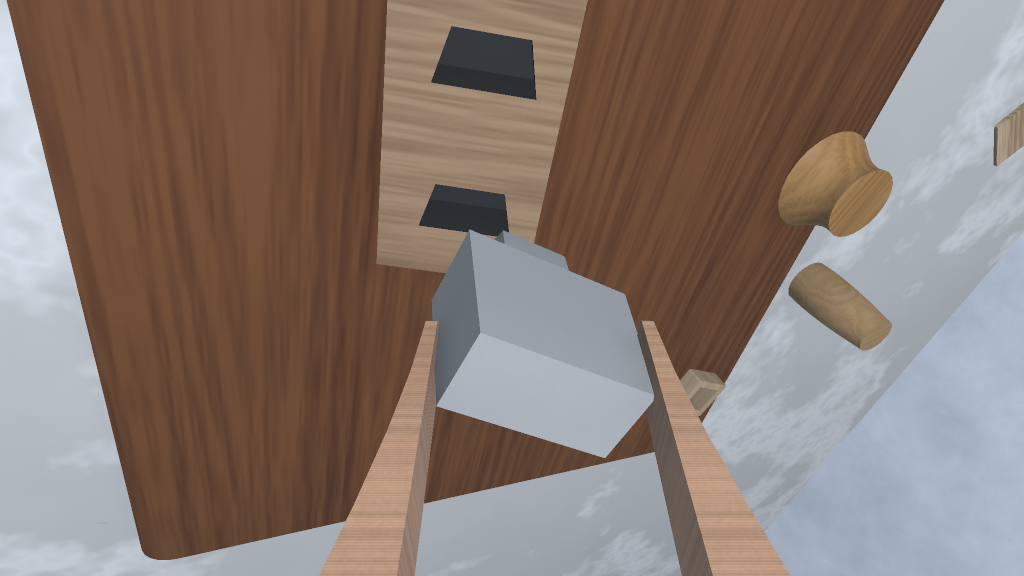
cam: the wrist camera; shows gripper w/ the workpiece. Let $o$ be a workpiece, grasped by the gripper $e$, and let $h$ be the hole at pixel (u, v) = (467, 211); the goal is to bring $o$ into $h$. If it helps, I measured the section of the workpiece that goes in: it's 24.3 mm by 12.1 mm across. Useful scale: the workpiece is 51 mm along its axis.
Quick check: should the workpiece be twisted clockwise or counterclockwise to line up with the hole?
counterclockwise
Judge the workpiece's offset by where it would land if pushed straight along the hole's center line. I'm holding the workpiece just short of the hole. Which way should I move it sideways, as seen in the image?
Left.
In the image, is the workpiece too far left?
No
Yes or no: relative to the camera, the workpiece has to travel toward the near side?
Yes
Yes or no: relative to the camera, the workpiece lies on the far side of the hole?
Yes
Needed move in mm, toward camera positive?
2.9 mm
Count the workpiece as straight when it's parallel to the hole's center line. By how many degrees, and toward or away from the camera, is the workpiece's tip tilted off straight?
3 degrees, away from the camera.
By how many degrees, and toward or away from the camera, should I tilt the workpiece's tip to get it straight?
3 degrees, toward the camera.
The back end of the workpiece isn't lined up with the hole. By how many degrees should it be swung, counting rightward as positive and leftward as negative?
-4°
